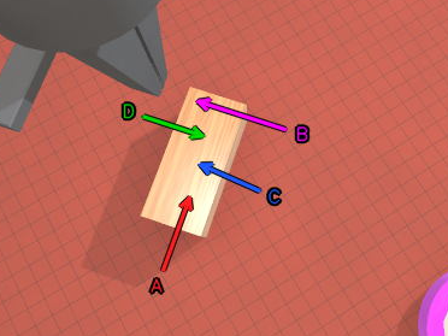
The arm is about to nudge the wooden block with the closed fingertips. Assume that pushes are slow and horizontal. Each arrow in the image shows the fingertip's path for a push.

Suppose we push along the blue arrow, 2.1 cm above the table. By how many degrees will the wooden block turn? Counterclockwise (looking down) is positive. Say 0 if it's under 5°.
0
